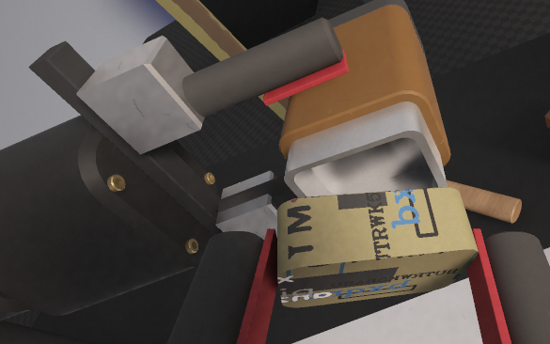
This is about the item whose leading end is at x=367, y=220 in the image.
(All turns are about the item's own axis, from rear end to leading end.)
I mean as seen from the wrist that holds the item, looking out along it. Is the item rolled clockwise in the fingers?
Yes
